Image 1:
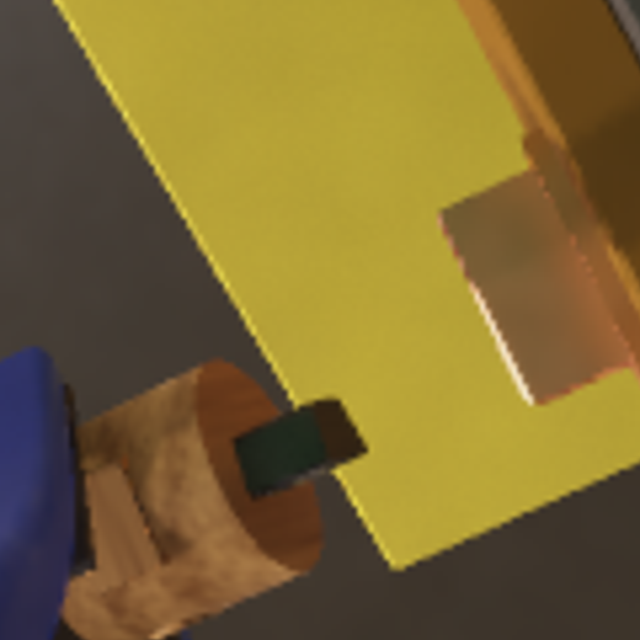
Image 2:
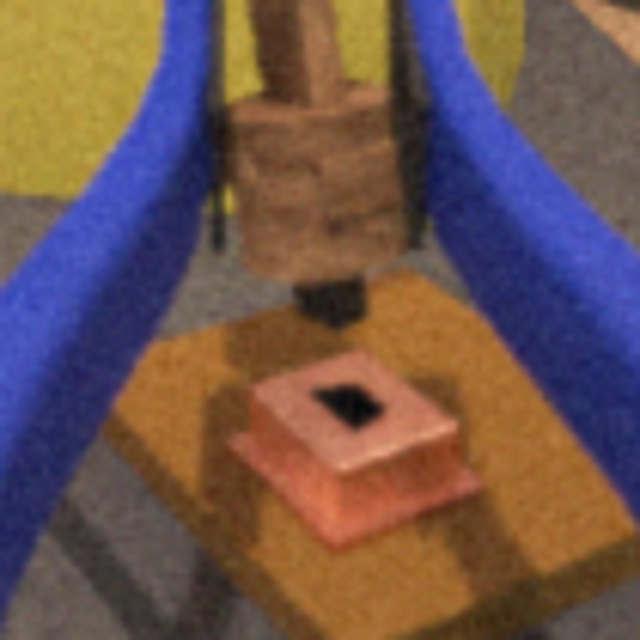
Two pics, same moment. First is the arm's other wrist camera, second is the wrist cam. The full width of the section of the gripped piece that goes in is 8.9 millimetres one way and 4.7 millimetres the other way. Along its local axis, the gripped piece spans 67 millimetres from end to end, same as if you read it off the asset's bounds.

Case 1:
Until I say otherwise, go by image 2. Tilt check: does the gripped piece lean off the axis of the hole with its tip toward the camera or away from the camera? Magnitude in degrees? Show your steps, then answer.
If it were straight, the gripped piece would be seen about 59° from end-on
It's seen about 71° from end-on
Its back end leans 71 - 59 = 12° away from the camera, so its tip points toward the camera
So: 12° toward
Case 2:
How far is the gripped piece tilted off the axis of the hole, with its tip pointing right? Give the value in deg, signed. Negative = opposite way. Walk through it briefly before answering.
Tip at (337, 317)
30 mm back along its center line: (293, 28)
If it were straight, that would be at (329, 43)
The difference has a component of 36.4 px left
At about 10.53 px/mm, that's 36.4 / 10.53 = 3.5 mm
Its back end leans asin(3.5 / 30) = 7° that way, so its tip points right
So: 7
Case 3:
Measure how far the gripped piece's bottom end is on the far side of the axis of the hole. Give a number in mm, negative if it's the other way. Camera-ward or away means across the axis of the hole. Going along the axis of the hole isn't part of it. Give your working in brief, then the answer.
Image 2: tip at (337, 317), hole at (351, 404)
Image 1: tip at (337, 427), hole at (487, 314)
Let g be the gap along the axis, d the offset away from image 2's camera, and s the offset to the right in image 2
s ≈ -1.2 mm
In image 2 it looks 8.9 mm out along the axis: 0.83 g + 0.55 d = 8.9
In image 1 it looks 13.3 mm out along the axis: 1.0 g - 0.02 d + 0.01 s = 13.3
Solving: g = 13.2 mm, d = -3.8 mm
So: -3.8
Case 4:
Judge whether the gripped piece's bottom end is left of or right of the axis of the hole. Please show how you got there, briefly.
Tip at (337, 317), hole at (351, 404)
Gap along the axis ≈ 13.2 mm
Pushed straight in, it lands at (339, 424)
Its miss has a component of 12.0 px left
Scale that way ≈ 9.72 px/mm
Offset = 12.0 / 9.72 = 1.2 mm
So: left
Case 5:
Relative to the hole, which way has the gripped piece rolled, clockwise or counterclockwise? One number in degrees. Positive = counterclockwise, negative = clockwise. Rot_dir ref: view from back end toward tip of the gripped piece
1
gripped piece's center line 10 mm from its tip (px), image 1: (222, 481)
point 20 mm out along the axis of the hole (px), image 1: (241, 428)
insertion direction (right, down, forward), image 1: [0.88, -0.45, -0.15]
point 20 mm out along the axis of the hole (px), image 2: (347, 240)
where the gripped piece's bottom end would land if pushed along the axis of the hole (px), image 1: (504, 351)
